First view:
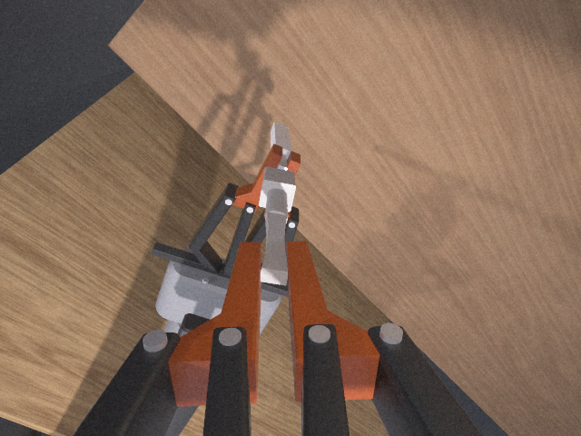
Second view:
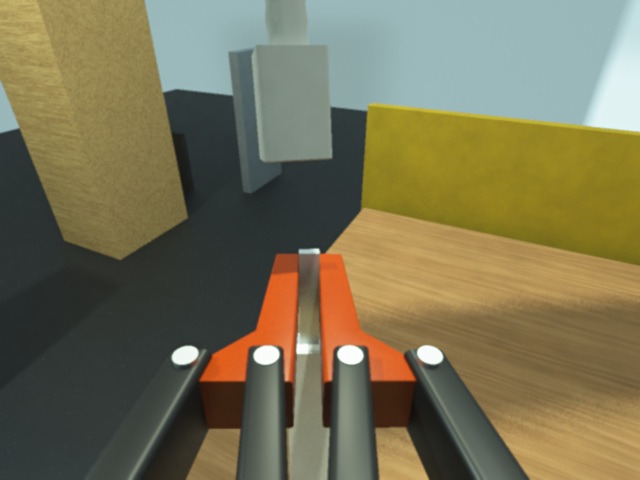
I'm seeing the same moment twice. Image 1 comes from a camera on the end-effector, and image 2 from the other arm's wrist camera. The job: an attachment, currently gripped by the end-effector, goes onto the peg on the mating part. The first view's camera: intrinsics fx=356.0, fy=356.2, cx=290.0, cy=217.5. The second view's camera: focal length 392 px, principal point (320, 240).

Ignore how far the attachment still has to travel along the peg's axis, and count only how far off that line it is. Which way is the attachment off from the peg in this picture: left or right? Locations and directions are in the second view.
left

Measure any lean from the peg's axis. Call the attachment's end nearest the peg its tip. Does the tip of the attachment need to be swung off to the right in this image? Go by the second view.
No.

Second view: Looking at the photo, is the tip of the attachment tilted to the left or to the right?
To the right.

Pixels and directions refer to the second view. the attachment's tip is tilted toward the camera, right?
yes

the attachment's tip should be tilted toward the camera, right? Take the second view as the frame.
no
